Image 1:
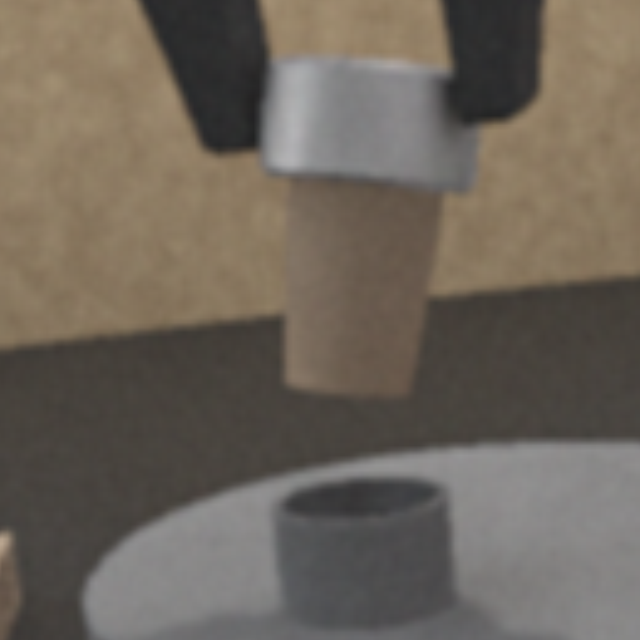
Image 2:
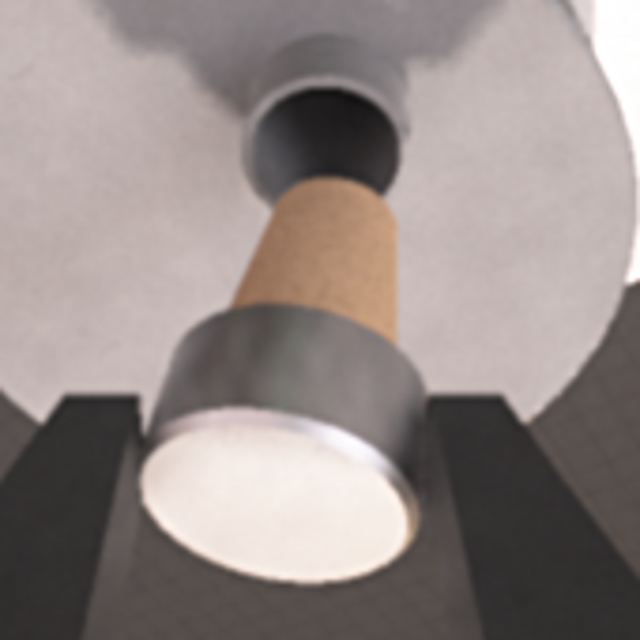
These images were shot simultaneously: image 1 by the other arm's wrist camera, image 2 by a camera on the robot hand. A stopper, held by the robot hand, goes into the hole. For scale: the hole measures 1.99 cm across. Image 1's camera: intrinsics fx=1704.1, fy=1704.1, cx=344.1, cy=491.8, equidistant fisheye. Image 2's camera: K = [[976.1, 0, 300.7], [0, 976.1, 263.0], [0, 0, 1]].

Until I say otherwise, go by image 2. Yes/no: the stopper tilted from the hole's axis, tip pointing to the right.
Yes

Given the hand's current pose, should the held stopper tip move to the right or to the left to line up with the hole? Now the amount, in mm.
1 mm left

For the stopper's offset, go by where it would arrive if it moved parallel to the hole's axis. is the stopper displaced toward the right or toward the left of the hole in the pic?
toward the right

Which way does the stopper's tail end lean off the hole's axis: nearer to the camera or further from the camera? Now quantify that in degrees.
8 degrees further

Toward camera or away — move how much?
3 mm toward the camera.

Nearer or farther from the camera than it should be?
farther

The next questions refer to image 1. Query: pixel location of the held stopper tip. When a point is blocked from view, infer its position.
[348, 387]

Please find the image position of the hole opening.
[359, 497]

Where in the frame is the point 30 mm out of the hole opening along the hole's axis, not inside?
[338, 258]

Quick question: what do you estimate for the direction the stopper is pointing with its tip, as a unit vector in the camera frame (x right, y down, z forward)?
[-0.09, 0.98, 0.18]

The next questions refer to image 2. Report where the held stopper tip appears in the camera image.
[334, 228]

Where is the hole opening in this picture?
[325, 155]

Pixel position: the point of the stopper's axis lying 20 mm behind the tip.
[307, 350]

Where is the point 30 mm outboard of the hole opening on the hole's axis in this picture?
[319, 292]

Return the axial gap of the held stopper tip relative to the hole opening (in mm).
13

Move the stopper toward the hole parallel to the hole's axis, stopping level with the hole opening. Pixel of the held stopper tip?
[335, 173]

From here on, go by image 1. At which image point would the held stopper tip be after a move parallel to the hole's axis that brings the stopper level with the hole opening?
[357, 491]
